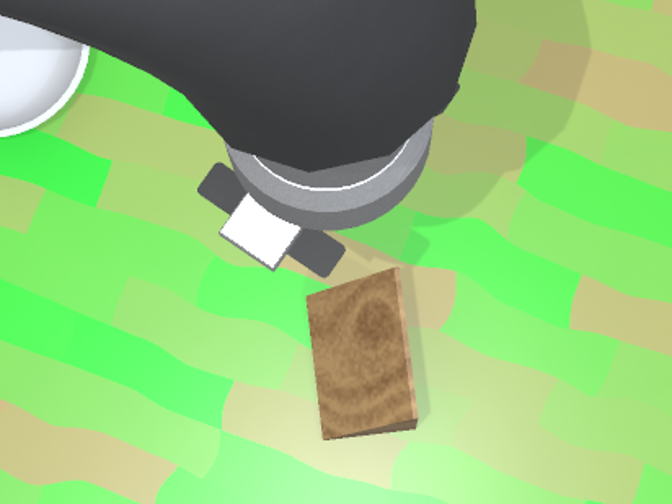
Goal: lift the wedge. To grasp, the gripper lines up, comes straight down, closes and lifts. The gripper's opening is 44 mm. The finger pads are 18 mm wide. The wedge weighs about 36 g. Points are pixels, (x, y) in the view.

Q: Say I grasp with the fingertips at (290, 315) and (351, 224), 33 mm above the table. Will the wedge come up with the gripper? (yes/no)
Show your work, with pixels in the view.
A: Way in: clear.
Between the pads: nothing. They close 8 mm to the side of it.
Answer: no
